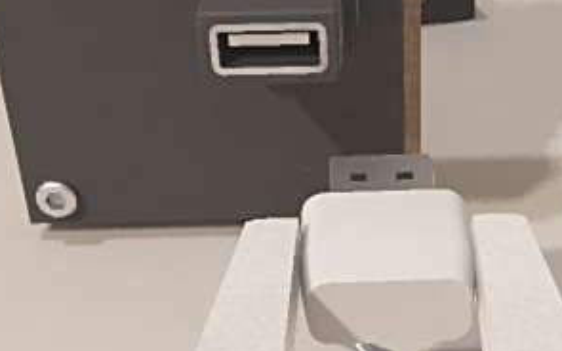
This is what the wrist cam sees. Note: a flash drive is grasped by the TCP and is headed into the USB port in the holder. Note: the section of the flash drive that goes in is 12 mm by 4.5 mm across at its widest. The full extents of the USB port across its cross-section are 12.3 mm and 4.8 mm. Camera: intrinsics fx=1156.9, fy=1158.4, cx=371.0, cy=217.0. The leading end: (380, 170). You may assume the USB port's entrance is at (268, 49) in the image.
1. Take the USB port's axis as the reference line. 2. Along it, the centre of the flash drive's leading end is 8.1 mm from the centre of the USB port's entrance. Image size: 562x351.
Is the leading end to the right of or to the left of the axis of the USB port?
Right

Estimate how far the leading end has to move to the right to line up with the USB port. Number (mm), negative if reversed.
-14.5

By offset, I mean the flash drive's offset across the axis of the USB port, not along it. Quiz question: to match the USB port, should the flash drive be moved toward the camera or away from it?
Toward it

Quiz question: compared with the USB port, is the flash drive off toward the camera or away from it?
Away from it

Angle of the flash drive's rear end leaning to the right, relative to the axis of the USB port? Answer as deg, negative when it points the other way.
1

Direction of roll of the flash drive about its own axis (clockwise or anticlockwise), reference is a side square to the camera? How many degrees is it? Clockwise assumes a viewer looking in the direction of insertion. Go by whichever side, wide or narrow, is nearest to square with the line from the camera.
2° clockwise

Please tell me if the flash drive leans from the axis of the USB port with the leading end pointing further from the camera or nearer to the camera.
Further

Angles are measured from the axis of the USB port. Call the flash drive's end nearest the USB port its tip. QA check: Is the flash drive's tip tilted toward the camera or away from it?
The tip is tilted 2° away from the camera.
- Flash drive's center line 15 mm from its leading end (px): (384, 235)
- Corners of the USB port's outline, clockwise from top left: (215, 31), (319, 29), (320, 66), (219, 68)
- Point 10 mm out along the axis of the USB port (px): (262, 84)
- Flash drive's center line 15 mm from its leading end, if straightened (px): (381, 238)
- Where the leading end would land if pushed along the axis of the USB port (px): (380, 139)
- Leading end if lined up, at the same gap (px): (263, 77)
